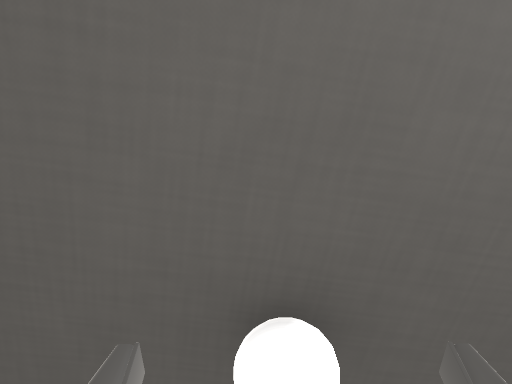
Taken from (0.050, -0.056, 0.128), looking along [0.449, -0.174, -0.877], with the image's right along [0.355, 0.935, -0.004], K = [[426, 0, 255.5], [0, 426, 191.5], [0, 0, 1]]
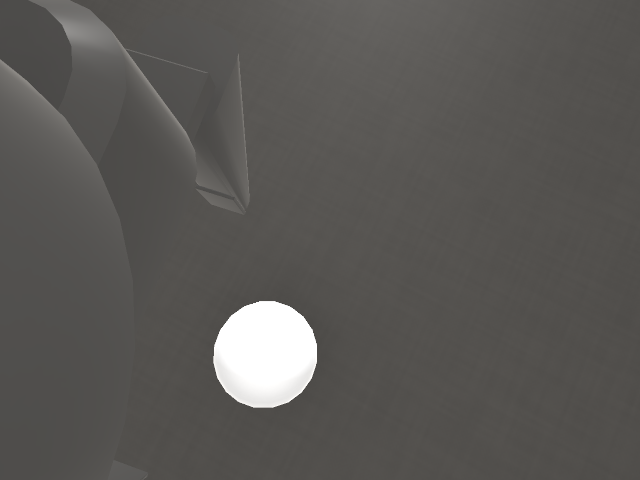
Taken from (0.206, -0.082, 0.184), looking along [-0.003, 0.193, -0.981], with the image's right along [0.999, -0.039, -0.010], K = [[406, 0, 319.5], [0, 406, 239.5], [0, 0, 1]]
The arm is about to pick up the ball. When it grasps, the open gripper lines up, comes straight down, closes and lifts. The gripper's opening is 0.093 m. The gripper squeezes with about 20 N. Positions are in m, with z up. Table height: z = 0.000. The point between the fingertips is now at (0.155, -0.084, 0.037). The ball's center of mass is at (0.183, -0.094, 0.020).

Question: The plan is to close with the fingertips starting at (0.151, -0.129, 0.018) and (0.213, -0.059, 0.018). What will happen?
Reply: It's held firmly, and lifts cleanly.
